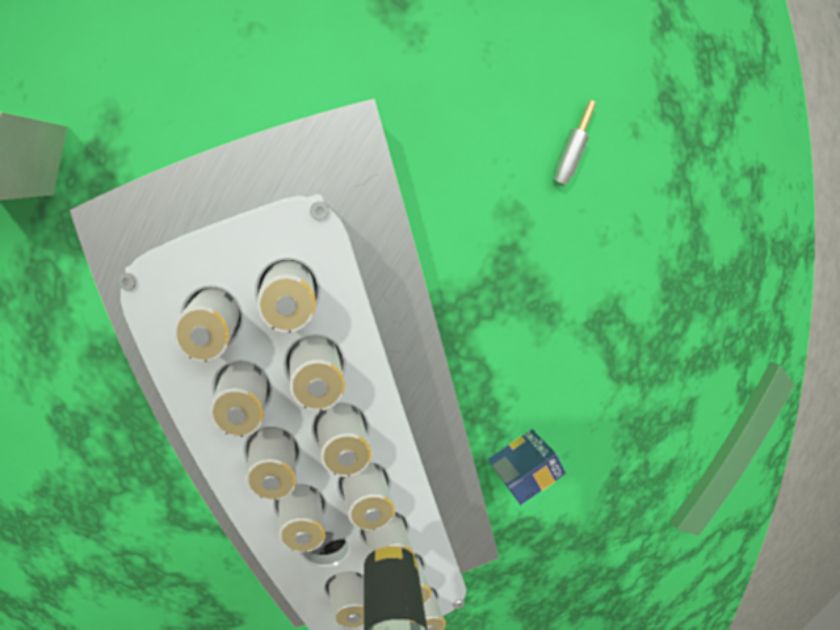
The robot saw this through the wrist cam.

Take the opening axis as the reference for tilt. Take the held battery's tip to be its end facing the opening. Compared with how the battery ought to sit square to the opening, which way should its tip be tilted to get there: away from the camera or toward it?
Toward it

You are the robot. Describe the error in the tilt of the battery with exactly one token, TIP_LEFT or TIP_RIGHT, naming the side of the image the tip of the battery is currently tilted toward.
TIP_RIGHT

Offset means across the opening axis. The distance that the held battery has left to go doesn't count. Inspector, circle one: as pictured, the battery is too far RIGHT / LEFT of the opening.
Right

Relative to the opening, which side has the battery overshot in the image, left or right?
Right

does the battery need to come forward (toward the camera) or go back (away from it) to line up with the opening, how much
back, 26.6 mm
